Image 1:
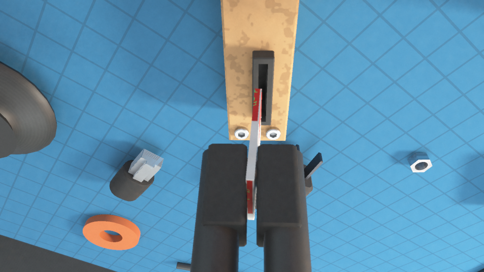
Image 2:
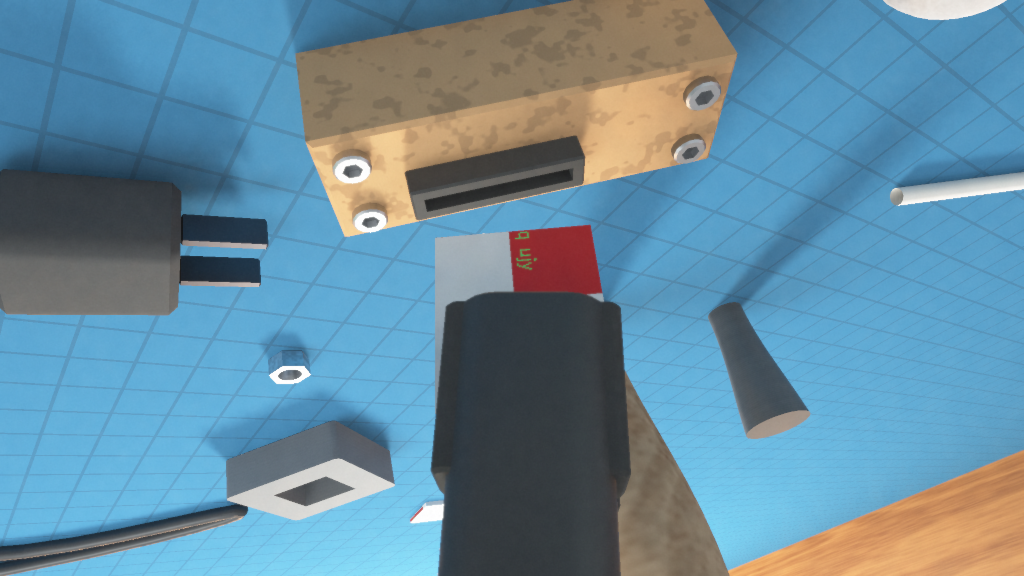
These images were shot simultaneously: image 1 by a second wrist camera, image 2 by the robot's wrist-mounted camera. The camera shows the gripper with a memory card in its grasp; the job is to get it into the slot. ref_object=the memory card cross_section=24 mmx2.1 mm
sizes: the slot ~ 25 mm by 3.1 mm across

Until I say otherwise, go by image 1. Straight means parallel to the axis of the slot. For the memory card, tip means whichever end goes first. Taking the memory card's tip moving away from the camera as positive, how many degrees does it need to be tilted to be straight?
10°

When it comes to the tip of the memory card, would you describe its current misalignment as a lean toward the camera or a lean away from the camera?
Toward

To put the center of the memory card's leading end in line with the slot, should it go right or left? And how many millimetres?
Right, 1.6 mm

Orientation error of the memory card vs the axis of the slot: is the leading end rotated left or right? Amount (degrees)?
Right, 4°

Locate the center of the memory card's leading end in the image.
x=257, y=114

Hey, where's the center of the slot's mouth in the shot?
x=262, y=94

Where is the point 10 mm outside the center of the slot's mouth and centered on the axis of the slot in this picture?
x=262, y=112

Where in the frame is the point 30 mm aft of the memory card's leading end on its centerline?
x=251, y=195

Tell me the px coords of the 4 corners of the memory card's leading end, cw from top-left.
x=254, y=88, x=261, y=88, x=260, y=136, x=254, y=136

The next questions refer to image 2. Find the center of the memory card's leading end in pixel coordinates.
x=513, y=234

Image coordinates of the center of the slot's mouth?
x=500, y=190

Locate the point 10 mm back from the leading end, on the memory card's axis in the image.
x=517, y=286

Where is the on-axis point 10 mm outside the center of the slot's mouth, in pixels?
x=514, y=237

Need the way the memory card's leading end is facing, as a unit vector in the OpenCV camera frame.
[-0.07, -0.81, 0.58]

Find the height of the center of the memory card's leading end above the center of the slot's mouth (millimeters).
10.6 mm

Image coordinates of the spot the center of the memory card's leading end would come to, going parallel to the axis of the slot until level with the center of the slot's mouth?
x=497, y=184

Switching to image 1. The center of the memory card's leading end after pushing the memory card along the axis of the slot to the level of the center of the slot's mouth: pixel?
x=257, y=95
